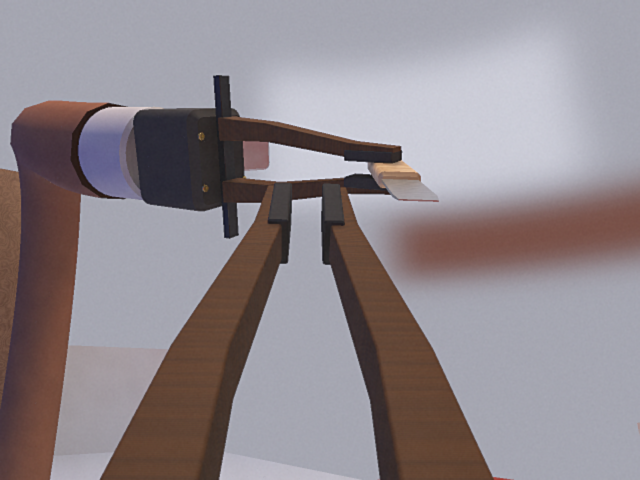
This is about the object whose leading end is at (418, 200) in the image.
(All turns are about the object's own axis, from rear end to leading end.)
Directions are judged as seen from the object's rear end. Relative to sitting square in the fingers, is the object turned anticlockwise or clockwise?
Anticlockwise

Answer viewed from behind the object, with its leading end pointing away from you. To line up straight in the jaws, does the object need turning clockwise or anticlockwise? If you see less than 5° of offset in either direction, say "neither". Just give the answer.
neither

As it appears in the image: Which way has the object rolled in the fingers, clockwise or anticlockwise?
Clockwise
